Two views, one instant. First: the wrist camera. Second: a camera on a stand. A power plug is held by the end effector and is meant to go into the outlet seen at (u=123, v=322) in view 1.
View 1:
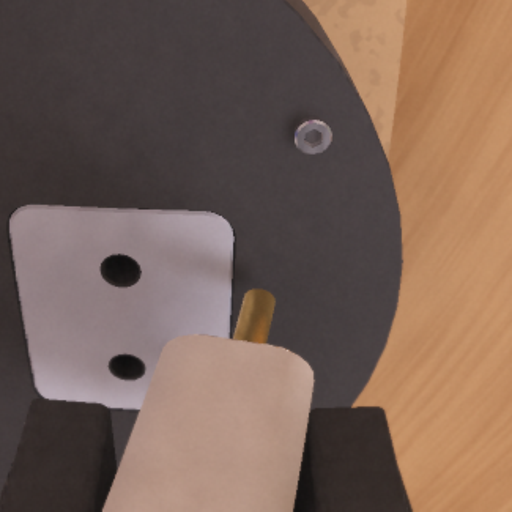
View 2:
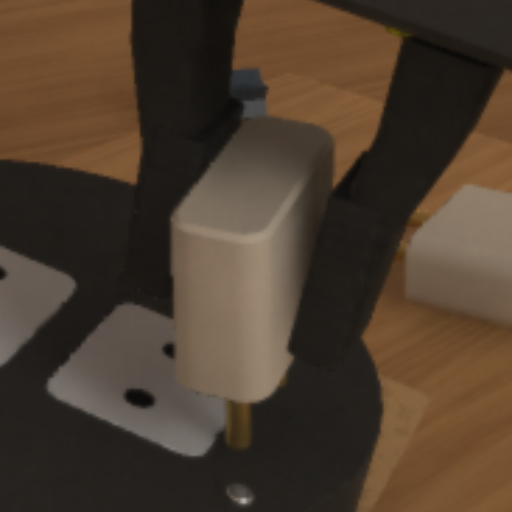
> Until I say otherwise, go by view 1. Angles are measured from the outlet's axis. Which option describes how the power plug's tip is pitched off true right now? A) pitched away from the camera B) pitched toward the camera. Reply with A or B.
B
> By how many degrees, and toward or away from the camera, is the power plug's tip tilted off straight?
8 degrees, toward the camera.
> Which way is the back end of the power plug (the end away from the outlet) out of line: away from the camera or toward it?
Away from the camera
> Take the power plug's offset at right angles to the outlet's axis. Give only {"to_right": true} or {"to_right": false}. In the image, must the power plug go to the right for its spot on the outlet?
{"to_right": false}
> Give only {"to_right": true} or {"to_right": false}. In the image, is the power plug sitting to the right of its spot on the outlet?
{"to_right": true}
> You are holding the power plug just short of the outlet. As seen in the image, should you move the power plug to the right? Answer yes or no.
No
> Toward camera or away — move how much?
0.7 mm toward the camera.
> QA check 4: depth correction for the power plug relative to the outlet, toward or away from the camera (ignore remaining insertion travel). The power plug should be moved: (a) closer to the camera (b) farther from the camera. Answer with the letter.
a
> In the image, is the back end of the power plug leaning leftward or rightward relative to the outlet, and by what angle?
Leftward, 11°
